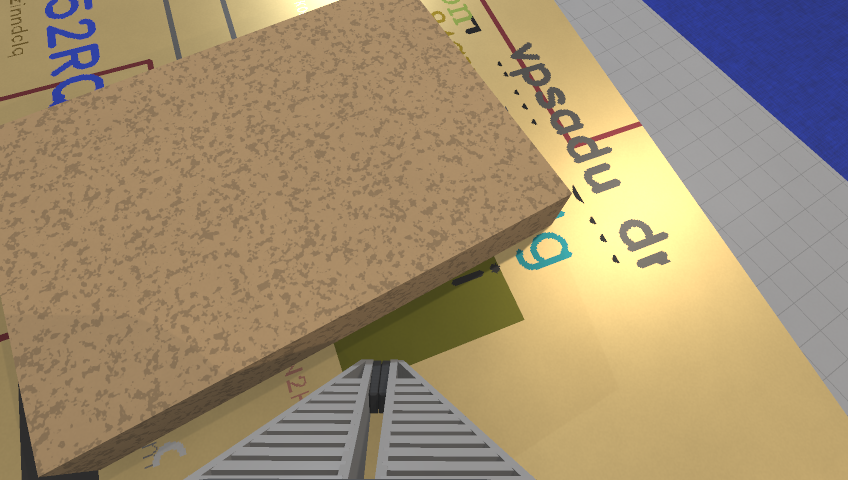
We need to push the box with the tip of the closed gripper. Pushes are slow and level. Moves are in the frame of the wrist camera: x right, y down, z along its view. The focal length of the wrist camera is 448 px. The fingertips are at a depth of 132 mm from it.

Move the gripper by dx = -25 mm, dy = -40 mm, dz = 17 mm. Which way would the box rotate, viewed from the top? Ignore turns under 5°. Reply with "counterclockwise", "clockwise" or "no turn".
no turn

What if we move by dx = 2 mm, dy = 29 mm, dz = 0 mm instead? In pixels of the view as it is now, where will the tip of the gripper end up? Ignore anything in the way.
(389, 467)

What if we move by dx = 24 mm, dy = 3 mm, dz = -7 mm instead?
(464, 387)

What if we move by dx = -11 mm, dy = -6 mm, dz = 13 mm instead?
(352, 339)
